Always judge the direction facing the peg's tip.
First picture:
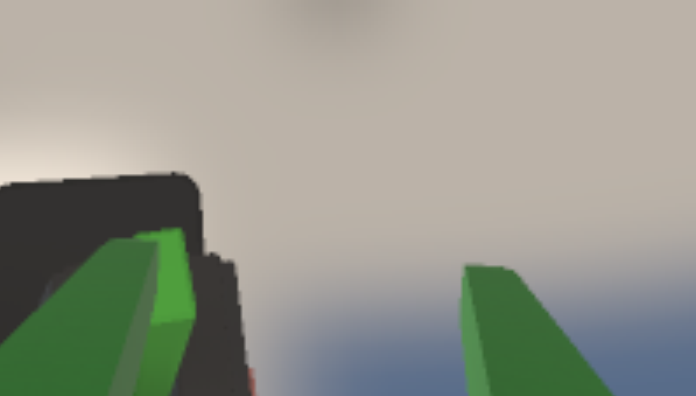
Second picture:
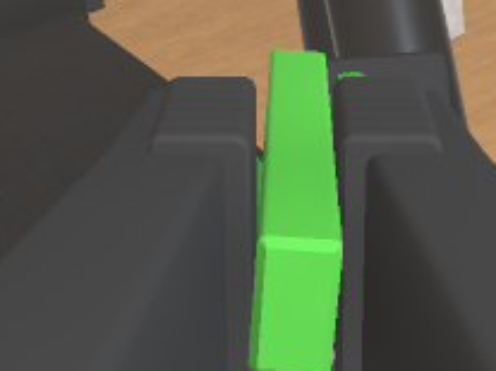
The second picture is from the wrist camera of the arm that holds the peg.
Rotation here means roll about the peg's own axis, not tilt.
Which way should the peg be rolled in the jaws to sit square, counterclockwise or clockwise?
Clockwise
